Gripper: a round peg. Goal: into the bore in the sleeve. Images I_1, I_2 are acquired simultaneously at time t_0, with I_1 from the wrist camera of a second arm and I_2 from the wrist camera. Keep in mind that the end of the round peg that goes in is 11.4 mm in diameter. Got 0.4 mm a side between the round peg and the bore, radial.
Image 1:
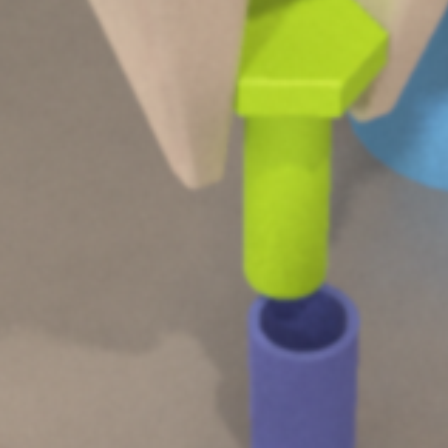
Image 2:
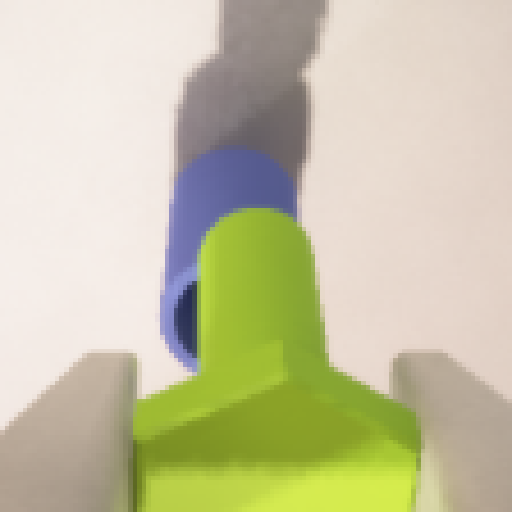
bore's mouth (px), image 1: (303, 319)
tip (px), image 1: (285, 269)
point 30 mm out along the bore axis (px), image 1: (304, 150)
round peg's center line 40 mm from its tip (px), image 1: (289, 31)
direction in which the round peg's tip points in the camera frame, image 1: [-0.07, 0.69, 0.72]
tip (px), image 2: (256, 259)
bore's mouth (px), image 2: (232, 320)
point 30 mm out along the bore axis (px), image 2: (231, 498)
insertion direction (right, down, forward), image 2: [0.02, -0.53, 0.85]
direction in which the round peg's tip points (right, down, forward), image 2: [0.00, -0.53, 0.85]
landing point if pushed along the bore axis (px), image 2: (256, 252)
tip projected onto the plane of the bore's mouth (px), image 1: (285, 278)
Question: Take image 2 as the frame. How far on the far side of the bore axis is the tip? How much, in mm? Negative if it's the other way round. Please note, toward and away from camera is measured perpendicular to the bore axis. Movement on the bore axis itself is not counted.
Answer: -8.0
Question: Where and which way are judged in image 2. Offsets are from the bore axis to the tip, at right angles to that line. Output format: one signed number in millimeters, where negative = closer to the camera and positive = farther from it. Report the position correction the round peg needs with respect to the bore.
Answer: 8.0
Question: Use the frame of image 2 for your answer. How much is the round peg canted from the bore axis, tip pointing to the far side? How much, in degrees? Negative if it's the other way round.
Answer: 0
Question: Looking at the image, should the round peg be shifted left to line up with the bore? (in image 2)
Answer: Yes
